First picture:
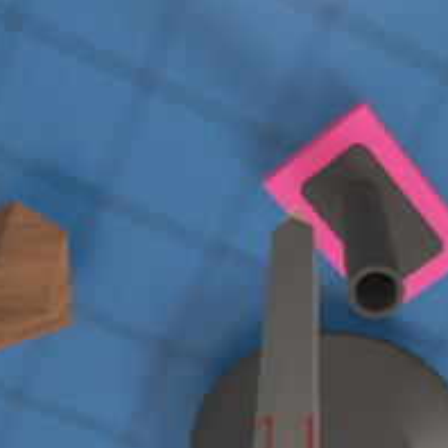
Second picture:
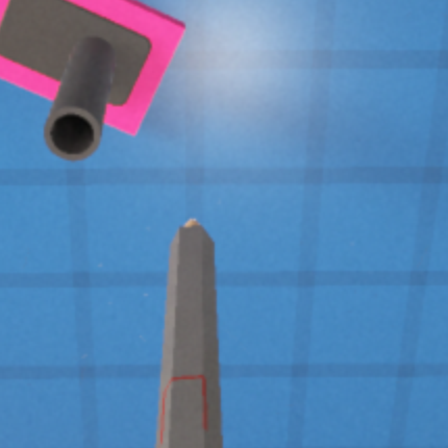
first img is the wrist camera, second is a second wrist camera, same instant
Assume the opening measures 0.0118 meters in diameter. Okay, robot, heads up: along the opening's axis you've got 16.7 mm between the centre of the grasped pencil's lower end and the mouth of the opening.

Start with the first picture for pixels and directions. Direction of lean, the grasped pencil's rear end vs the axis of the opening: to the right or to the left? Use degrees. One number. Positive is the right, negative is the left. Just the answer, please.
-1
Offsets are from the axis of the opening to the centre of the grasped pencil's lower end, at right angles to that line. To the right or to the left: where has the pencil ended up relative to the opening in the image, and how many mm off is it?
To the left, 18.2 mm
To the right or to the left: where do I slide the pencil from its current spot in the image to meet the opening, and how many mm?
To the right, 18.2 mm
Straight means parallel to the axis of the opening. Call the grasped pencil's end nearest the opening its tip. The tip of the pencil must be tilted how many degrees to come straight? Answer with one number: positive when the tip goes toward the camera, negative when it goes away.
-5°
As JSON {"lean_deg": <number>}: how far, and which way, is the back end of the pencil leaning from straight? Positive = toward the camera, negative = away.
{"lean_deg": -5}
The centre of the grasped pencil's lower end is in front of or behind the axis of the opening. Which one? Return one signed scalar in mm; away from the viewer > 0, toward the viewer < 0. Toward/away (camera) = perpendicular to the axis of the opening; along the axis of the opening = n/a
-31.8
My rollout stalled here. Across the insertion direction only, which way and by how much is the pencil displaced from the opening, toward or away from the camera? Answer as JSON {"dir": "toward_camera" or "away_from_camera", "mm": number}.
{"dir": "toward_camera", "mm": 31.8}
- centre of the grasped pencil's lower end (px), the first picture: [295, 208]
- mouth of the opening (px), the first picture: [376, 292]
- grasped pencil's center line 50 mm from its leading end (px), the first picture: [291, 321]
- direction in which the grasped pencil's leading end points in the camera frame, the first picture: [0.01, -0.52, 0.85]
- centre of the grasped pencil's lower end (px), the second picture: [192, 220]
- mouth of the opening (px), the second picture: [72, 134]
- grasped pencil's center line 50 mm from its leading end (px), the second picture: [191, 308]
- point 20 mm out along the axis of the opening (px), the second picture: [64, 163]
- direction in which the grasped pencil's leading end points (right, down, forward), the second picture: [0.02, -0.37, 0.93]
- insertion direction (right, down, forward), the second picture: [-0.01, -0.45, 0.90]
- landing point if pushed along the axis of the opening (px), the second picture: [191, 193]
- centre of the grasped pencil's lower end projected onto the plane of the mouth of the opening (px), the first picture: [295, 185]
